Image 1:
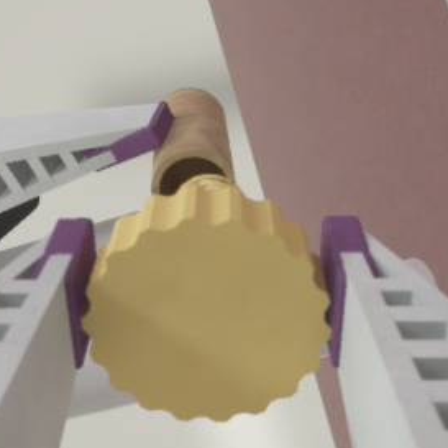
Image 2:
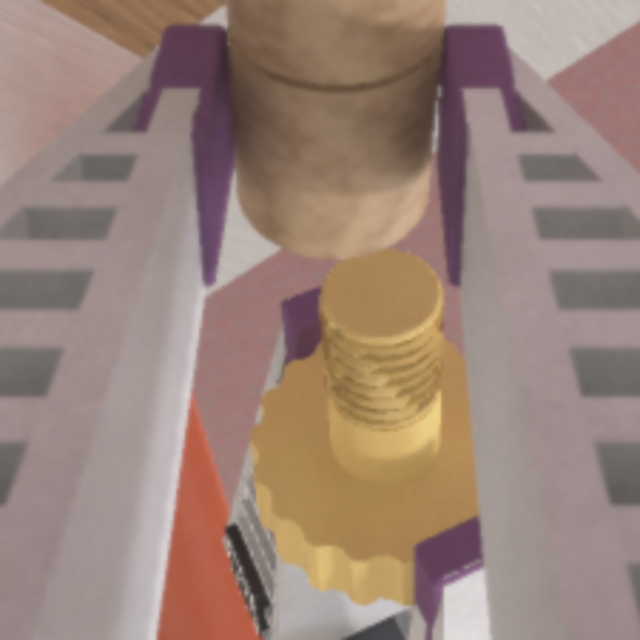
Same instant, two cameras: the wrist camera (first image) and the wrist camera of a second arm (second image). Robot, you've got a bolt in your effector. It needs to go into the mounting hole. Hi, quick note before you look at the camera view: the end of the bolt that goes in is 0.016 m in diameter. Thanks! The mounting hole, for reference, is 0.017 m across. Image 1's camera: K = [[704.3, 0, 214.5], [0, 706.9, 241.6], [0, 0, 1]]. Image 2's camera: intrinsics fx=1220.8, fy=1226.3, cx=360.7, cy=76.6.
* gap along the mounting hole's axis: 25.6 mm
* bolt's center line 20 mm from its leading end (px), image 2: (384, 389)
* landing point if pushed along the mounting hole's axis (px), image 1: (205, 156)
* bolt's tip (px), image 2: (381, 291)

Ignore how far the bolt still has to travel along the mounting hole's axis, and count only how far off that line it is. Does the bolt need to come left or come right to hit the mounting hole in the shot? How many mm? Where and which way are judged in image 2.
Left, 6.2 mm

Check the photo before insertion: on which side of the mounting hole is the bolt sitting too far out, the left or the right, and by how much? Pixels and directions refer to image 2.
The right, 6.2 mm
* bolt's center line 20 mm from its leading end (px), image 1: (208, 256)

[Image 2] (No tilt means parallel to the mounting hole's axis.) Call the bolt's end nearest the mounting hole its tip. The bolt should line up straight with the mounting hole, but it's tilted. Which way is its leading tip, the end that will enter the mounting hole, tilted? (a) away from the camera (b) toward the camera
a

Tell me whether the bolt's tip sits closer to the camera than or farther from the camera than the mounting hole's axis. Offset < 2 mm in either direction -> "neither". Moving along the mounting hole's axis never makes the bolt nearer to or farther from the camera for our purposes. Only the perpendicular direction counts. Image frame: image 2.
farther
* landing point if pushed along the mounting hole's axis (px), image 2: (390, 144)
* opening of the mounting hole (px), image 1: (193, 189)
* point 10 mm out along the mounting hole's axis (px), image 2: (331, 246)

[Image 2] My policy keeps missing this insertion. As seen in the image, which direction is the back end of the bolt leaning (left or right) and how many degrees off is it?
Right, 3 degrees
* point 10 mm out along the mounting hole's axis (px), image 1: (194, 208)
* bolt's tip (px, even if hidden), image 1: (210, 207)
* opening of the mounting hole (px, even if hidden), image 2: (332, 184)

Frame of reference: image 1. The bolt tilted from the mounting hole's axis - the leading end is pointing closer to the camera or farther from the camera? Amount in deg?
2° farther

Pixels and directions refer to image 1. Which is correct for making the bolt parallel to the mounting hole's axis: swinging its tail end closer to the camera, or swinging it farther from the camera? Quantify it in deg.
2° farther

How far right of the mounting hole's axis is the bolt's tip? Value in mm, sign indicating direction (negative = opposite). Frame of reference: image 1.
+3.4
